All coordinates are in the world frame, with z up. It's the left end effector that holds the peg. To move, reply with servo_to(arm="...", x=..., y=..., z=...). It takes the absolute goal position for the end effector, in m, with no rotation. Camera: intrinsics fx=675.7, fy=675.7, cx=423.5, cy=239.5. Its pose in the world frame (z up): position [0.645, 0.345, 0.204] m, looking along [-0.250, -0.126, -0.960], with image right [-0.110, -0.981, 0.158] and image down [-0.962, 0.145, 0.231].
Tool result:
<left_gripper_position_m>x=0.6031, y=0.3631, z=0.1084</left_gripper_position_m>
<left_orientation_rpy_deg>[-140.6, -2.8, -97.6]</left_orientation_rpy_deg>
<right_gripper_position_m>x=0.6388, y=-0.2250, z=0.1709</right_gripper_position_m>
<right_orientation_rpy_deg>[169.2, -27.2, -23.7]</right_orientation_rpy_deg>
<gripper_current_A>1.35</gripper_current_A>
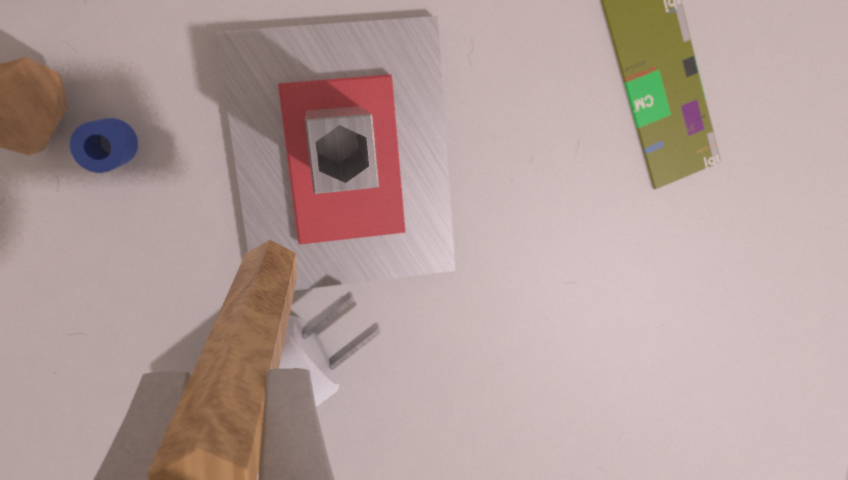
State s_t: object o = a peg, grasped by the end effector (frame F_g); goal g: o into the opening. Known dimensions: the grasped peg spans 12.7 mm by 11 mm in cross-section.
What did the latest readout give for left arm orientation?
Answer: [-140.6, -2.8, -97.6]
